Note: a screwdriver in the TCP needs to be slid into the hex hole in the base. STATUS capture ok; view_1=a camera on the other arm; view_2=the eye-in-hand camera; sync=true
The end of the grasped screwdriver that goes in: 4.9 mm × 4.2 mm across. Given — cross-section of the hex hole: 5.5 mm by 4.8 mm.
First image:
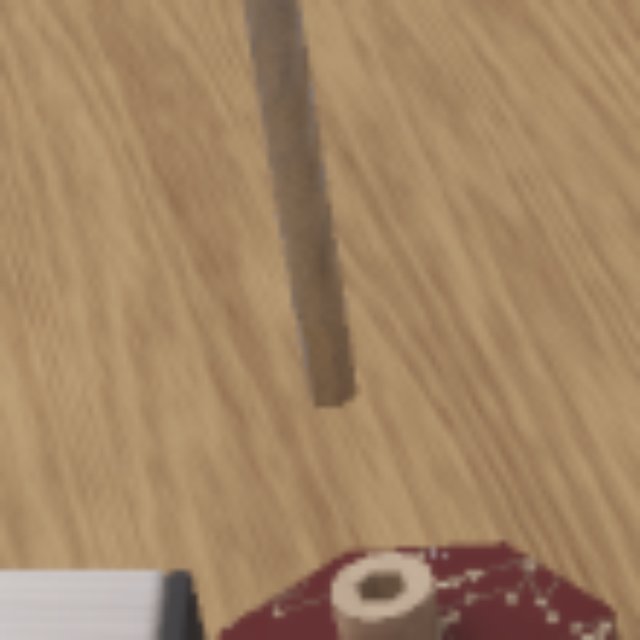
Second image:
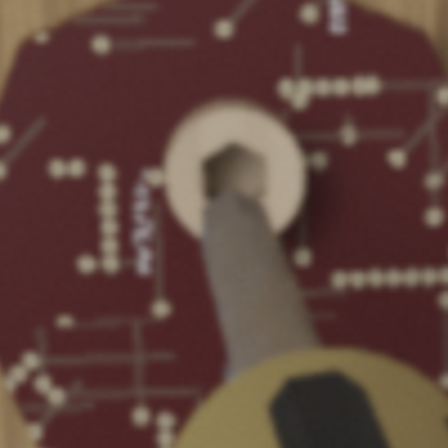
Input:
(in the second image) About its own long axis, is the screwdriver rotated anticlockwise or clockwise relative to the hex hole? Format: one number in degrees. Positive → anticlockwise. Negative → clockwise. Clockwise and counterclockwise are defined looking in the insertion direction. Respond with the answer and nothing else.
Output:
0

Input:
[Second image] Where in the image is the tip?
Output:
(233, 223)

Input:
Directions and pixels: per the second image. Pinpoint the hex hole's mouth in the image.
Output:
(235, 178)

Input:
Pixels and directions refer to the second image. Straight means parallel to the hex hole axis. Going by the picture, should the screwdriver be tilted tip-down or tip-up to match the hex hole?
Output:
tip-down

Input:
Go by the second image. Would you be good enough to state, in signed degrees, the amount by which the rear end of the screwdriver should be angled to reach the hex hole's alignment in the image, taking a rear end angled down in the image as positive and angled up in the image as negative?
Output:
-3°

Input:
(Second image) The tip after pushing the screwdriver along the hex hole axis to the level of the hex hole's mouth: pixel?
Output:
(223, 176)

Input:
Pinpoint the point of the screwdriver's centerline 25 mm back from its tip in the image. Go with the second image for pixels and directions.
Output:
(260, 306)

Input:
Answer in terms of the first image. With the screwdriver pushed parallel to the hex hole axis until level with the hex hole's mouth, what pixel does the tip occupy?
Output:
(373, 587)

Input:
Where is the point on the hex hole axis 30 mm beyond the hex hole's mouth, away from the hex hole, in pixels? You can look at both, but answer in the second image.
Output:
(249, 240)

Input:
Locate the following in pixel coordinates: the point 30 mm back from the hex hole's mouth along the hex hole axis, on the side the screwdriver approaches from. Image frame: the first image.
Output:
(330, 336)

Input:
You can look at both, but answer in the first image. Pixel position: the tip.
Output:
(333, 395)

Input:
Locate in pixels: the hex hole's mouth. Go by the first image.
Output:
(381, 585)

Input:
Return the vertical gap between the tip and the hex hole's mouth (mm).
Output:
23.4 mm

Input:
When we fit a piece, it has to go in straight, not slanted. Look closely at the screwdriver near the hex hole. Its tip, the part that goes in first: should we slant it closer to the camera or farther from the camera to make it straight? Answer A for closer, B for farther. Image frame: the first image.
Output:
A
